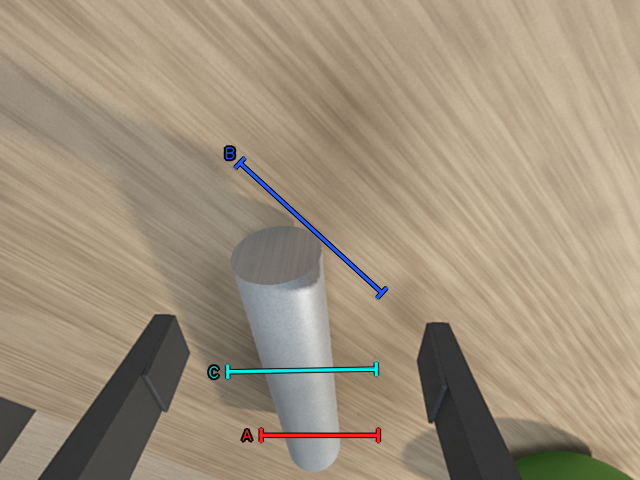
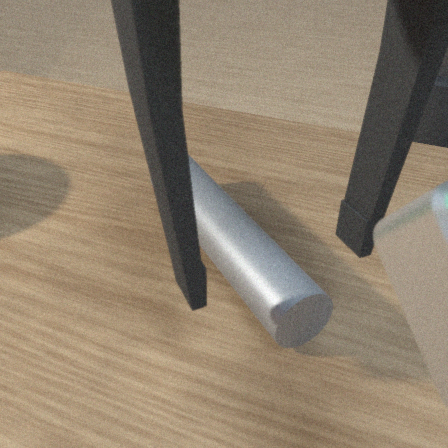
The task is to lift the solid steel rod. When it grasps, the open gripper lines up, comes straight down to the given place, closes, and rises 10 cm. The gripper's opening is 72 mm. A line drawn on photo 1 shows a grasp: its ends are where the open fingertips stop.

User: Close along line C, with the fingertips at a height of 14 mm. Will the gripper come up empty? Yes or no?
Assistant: No
